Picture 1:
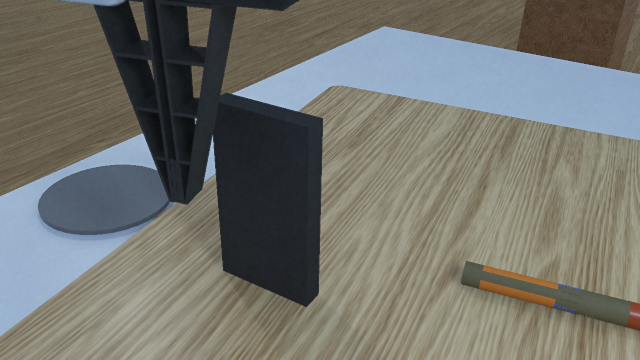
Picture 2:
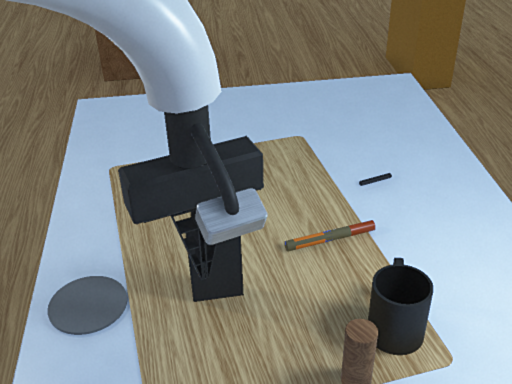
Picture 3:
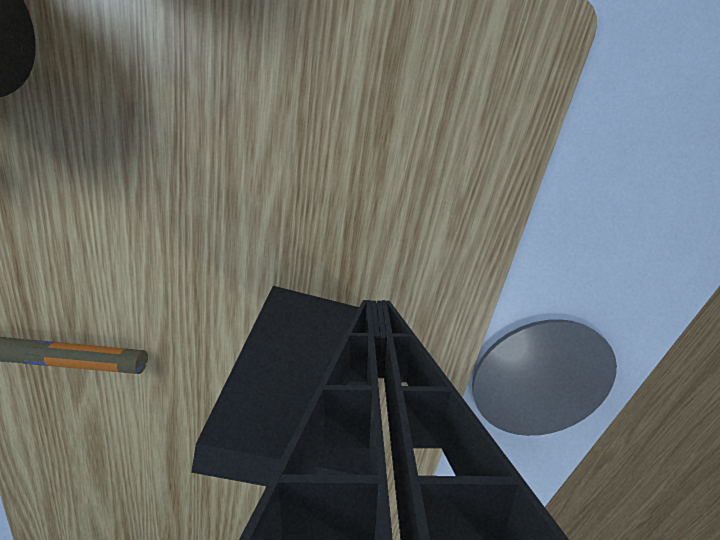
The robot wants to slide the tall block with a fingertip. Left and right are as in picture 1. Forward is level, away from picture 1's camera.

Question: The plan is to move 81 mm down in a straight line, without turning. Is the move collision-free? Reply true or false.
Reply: true
